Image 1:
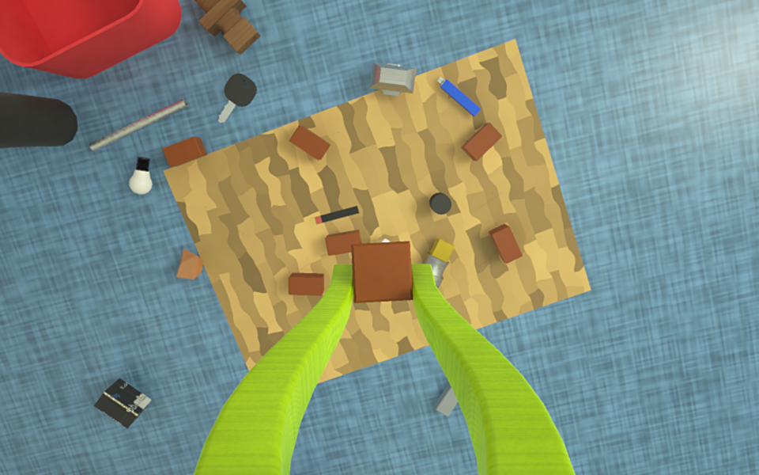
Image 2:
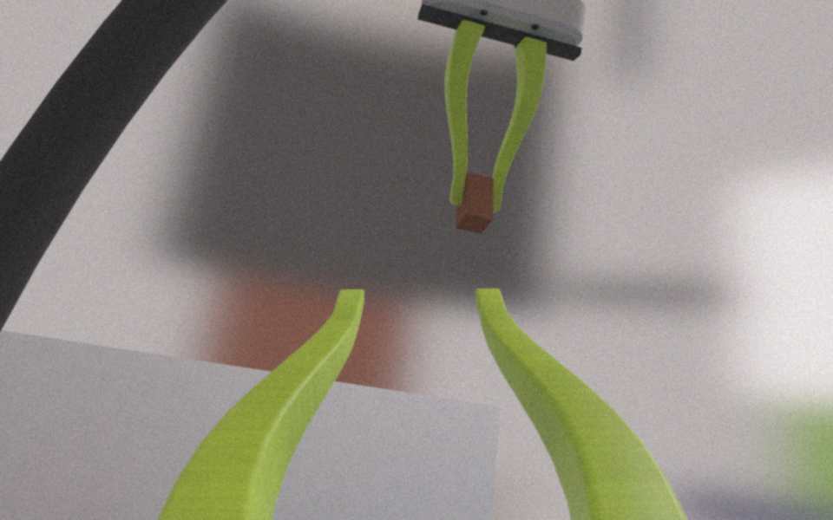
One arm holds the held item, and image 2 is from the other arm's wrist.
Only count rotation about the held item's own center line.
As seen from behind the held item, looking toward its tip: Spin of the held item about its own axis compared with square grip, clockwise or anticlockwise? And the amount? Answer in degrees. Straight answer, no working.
anticlockwise, 3°
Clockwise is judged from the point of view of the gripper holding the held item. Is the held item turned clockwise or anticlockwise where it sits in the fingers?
anticlockwise
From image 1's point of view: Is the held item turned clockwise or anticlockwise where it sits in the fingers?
anticlockwise
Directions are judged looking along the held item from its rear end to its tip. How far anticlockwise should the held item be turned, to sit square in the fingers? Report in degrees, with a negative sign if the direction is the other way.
-3
